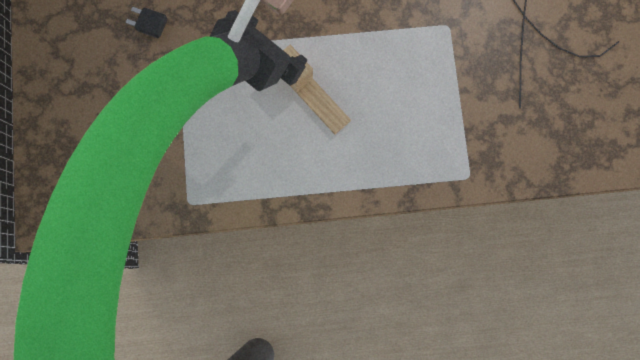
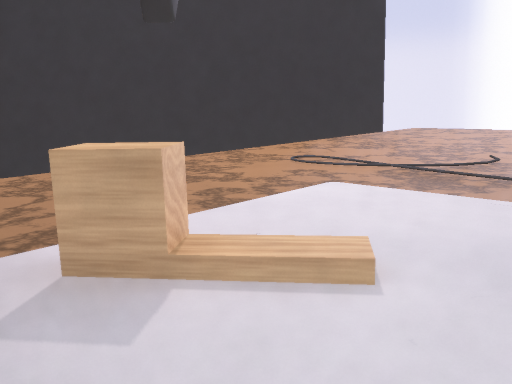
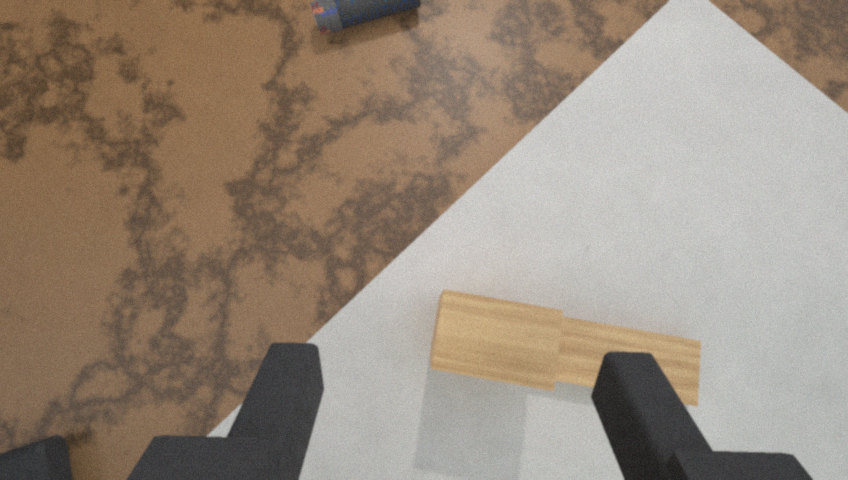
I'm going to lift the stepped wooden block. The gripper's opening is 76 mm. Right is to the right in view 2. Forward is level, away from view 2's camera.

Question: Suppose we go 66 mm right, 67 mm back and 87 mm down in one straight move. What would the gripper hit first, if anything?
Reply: Nothing
